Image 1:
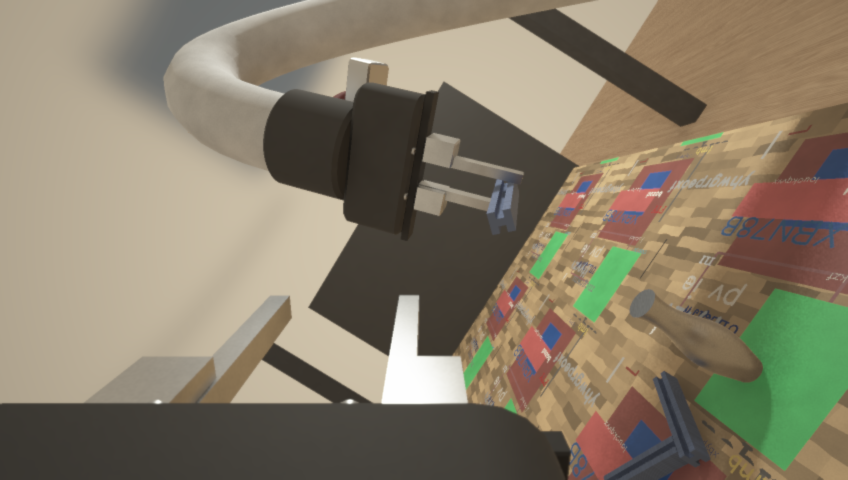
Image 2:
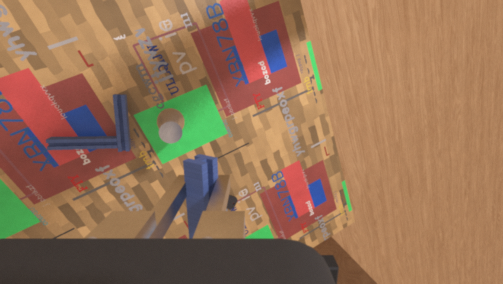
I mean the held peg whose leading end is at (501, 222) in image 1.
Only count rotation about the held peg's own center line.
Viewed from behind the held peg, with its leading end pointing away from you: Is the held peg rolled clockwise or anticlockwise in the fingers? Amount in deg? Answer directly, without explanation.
Clockwise, 29°
